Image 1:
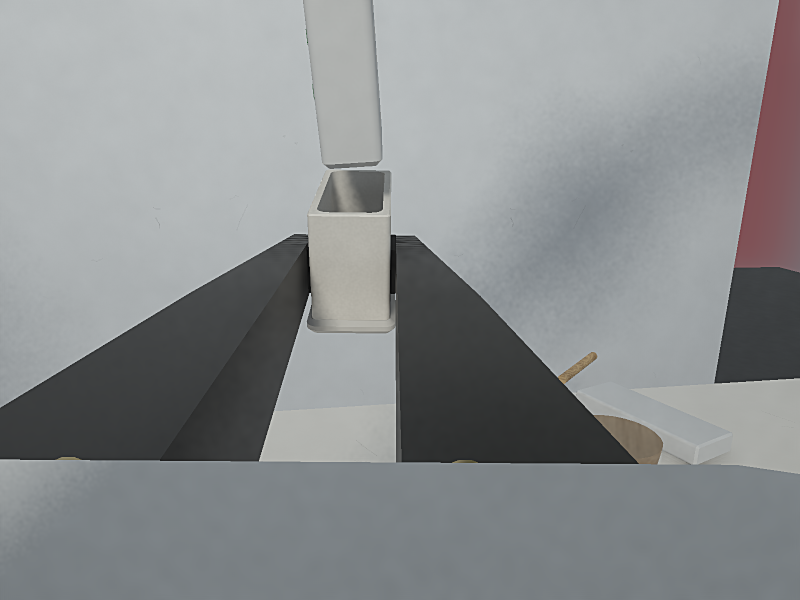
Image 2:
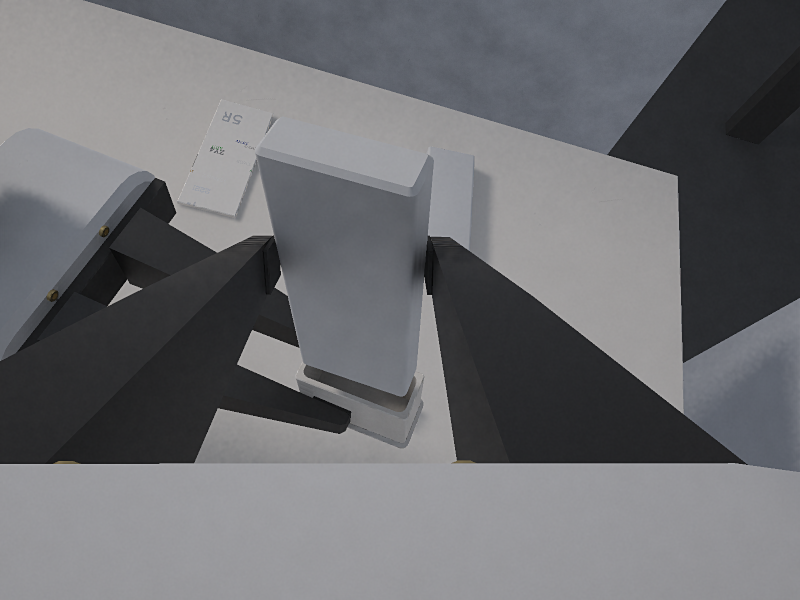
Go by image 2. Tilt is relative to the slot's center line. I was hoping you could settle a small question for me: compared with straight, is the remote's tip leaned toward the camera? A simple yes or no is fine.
Yes

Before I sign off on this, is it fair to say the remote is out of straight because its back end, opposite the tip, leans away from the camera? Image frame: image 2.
Yes

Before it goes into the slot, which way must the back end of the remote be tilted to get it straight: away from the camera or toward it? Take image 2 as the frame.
The back end must be tilted 5° toward the camera.

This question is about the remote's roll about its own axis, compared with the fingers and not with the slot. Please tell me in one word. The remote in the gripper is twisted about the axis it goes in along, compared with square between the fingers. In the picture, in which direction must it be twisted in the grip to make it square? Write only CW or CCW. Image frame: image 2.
CCW

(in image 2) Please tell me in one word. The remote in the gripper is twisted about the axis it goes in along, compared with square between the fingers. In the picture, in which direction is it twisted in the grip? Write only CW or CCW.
CW
